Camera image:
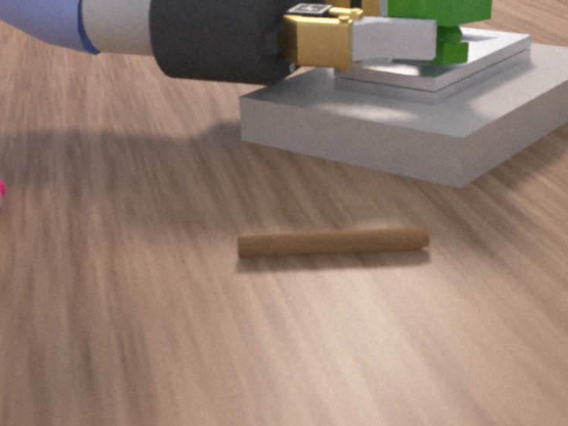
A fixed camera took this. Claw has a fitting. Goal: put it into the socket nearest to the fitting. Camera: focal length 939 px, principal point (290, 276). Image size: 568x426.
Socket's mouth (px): (410, 60)
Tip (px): (436, 61)
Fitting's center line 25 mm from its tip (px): (439, 3)
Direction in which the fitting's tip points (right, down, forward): [0.01, 0.92, 0.40]
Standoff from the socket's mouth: 1.3 mm
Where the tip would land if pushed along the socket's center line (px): (436, 64)

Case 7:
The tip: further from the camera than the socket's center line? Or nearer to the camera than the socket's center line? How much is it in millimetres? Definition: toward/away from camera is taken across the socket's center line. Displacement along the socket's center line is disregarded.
Nearer, 6.7 mm

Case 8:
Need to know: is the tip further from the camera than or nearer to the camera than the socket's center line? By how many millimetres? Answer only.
Nearer, 6.7 mm

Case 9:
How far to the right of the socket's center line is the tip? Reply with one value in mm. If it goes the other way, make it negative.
11.6

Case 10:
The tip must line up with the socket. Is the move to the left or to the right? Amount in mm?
Left, 11.6 mm

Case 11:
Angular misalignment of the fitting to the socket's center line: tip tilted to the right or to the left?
Left

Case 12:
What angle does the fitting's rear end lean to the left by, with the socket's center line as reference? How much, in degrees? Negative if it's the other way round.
-2

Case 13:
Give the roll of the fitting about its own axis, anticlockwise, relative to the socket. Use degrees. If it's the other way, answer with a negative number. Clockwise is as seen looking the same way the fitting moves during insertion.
-7

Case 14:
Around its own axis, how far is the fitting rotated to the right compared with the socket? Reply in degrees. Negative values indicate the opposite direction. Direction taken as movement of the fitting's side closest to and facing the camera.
-7

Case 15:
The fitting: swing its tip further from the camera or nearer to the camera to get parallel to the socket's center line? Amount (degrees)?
Further, 3 degrees

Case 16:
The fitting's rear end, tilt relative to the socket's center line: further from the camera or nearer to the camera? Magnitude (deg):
Further, 3 degrees
